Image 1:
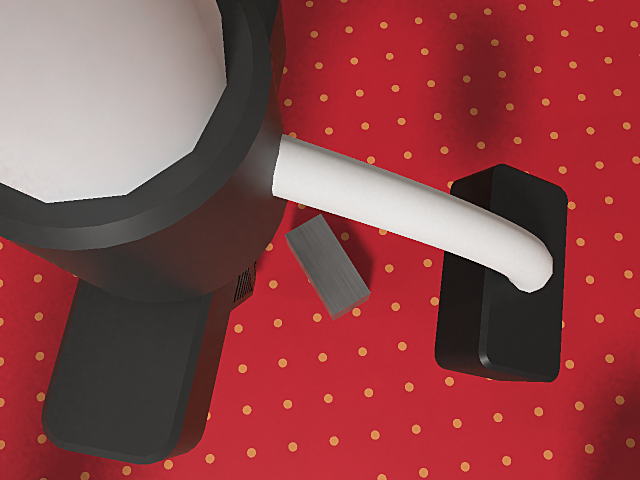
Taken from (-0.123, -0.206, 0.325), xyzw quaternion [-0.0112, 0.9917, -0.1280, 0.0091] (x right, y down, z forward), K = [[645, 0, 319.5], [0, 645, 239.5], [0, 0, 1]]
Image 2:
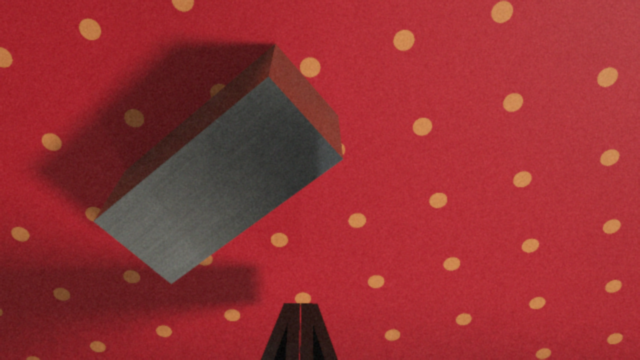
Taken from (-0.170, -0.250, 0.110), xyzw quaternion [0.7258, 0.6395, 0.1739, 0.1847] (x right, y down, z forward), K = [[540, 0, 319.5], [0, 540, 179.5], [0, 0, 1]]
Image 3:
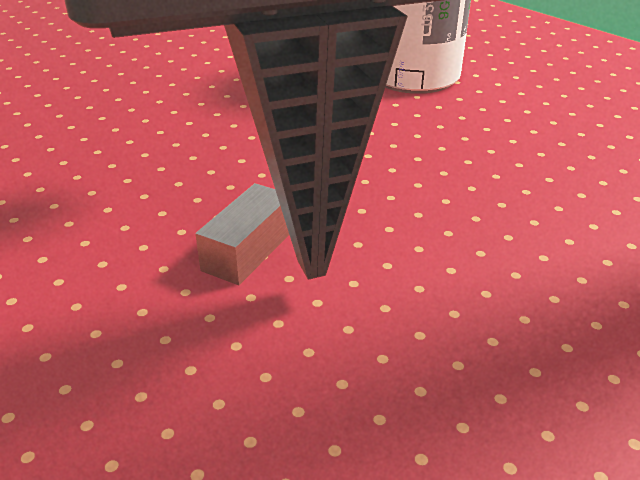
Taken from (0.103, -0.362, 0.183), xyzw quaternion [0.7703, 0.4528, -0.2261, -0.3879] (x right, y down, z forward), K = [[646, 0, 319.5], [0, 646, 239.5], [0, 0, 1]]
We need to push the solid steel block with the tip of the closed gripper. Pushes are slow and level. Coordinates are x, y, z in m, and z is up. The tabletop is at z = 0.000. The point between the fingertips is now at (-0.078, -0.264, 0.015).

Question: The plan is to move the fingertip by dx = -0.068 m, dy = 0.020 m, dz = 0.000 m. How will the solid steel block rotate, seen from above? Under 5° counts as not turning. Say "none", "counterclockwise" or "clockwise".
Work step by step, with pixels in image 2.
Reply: The push goes from (300, 323) to (356, 28).
In image 2, it goes mostly up.
The center of mass is at (222, 165). Projected to the push's height, it's at (219, 175).
The push's line passes right of the center of mass.
Pushing up, right of the center of mass, turns it counterclockwise.
Answer: counterclockwise
